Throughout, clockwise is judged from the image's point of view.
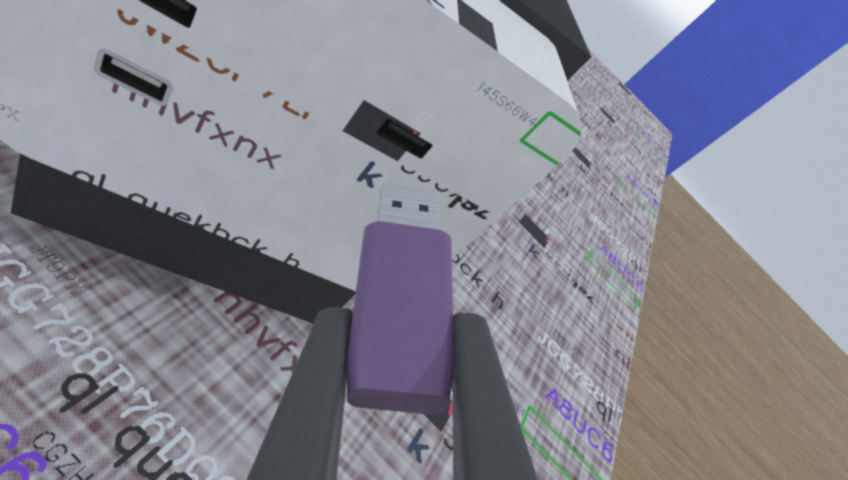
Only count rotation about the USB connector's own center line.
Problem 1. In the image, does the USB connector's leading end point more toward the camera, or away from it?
away

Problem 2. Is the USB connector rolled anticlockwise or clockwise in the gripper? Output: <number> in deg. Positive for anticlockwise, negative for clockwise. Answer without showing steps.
-8

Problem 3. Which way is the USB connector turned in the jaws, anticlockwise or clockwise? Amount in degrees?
clockwise, 8 deg
